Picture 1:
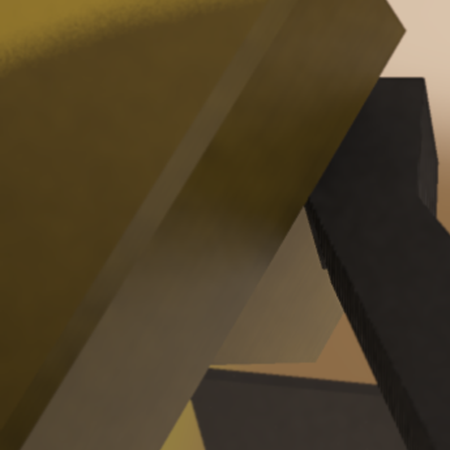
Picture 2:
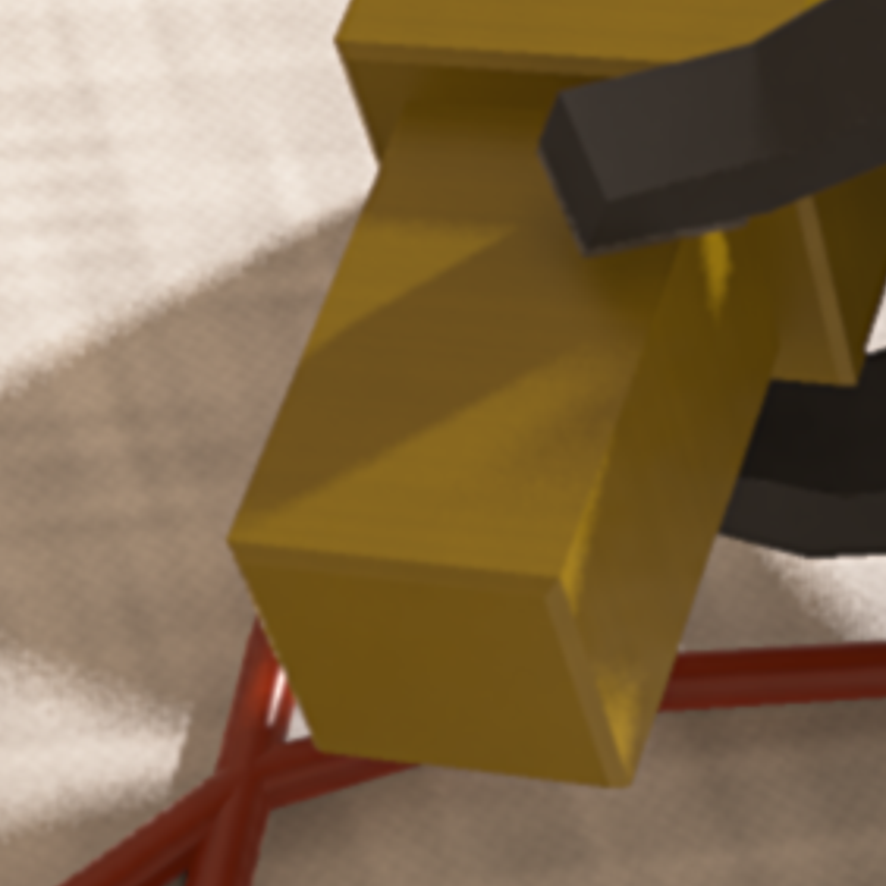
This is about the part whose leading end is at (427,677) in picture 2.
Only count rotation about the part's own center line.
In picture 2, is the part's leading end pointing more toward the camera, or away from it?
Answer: Toward
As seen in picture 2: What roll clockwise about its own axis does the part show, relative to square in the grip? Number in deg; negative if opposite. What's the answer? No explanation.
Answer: -27.1
